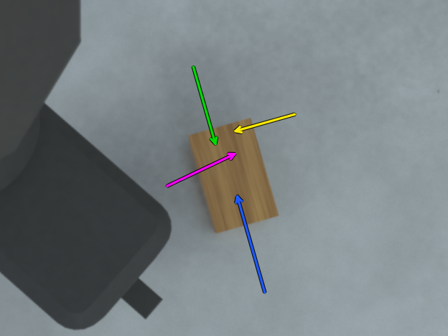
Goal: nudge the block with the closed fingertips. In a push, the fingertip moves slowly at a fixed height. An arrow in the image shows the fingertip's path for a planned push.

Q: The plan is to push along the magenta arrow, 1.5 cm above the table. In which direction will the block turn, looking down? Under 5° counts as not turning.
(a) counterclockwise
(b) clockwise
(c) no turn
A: b
